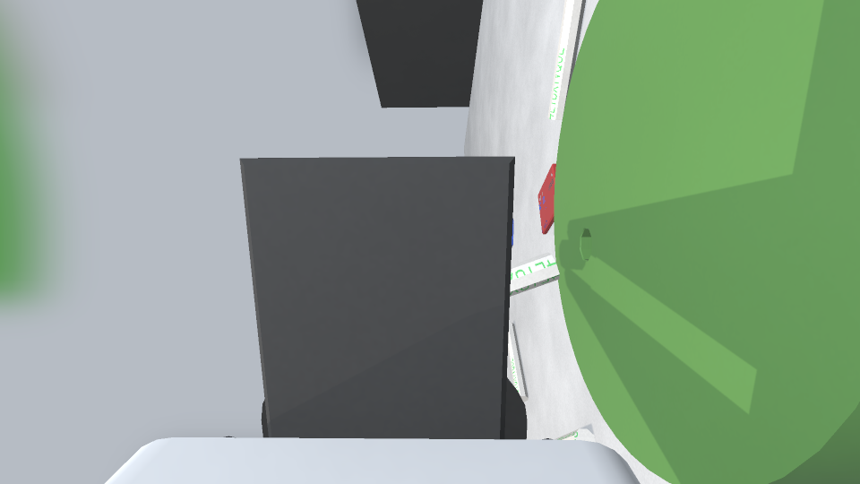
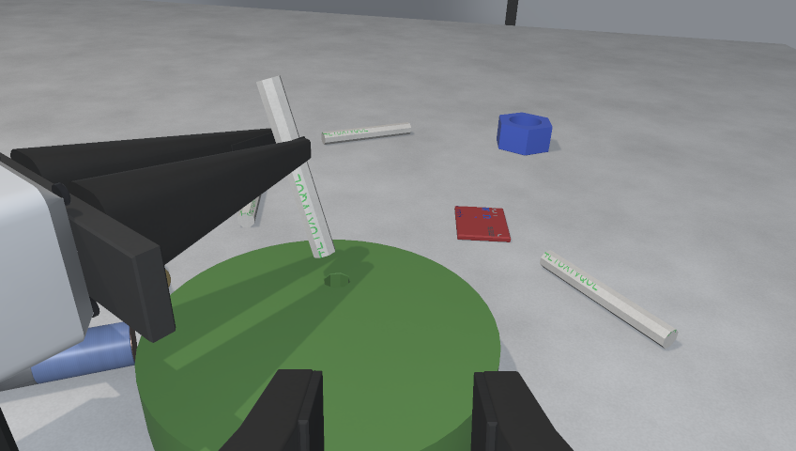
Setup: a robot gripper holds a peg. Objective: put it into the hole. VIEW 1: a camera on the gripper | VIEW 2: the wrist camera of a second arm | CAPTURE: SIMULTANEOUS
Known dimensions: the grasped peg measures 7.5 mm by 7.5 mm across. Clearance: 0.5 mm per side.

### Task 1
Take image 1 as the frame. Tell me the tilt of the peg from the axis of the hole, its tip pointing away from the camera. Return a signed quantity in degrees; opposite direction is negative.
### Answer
-3

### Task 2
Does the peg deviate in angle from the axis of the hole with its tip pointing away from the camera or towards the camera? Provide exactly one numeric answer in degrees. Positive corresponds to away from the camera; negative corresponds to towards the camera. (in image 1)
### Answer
-3

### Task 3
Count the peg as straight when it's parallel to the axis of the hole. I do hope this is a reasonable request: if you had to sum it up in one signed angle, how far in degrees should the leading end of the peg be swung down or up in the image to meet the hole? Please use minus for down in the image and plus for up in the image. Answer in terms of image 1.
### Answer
-20°

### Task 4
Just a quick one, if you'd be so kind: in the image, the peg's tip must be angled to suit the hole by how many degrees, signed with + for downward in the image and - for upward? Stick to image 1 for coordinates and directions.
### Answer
+20°

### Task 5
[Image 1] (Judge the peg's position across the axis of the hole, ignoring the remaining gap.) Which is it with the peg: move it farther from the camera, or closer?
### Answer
Move it closer to the camera, 2.0 mm.

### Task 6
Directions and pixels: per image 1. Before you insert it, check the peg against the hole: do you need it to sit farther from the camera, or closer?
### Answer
Closer
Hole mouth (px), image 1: (585,244)
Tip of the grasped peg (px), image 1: (553,265)
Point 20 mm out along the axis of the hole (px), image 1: (513,244)
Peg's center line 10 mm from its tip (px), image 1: (519,277)
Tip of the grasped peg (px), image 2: (324,253)
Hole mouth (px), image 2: (336,280)
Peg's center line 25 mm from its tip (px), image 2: (302,185)
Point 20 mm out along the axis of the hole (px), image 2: (336,229)
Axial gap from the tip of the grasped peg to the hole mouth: 8.3 mm
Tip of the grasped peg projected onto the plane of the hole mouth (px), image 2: (325,273)
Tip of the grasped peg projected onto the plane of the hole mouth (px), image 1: (583,265)

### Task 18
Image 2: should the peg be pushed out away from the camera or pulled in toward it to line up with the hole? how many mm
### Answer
pulled in toward the camera, 4.6 mm

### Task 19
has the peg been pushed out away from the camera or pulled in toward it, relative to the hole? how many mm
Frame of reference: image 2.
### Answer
pushed out away from the camera, 4.6 mm
